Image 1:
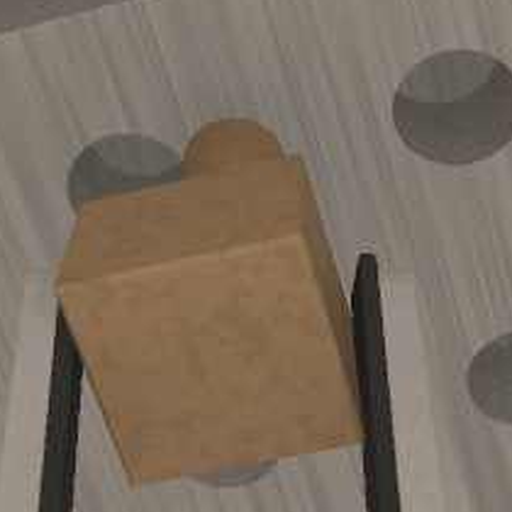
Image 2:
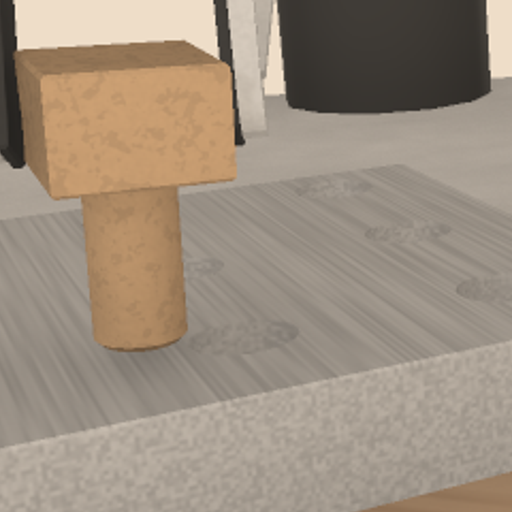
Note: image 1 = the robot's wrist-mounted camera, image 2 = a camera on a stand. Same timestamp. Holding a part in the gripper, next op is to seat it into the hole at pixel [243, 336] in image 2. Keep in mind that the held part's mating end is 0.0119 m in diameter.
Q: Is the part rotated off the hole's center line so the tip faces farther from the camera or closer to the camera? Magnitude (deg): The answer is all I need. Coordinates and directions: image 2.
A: 2° farther
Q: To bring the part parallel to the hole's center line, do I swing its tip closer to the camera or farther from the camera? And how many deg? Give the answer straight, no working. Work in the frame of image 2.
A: 2° closer
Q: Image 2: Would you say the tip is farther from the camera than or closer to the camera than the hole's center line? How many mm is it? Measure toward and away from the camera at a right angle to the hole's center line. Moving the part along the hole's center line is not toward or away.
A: 4.9 mm closer
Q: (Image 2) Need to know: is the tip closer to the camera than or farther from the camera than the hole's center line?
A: Closer
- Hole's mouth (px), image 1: (129,189)
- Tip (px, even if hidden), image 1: (235,160)
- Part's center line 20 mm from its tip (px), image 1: (224,256)
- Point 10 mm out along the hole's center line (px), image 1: (121,236)
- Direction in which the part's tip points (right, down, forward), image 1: [0.07, -0.34, 0.94]
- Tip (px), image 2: (141,338)
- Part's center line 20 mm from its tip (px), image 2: (129,192)
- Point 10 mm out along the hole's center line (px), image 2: (236,267)
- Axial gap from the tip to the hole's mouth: 3.1 mm
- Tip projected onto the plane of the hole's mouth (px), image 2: (144,360)
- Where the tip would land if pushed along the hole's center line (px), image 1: (235,146)
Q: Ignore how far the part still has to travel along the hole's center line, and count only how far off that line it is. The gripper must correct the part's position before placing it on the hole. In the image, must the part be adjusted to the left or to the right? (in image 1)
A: To the left
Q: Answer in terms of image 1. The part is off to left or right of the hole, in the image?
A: Right
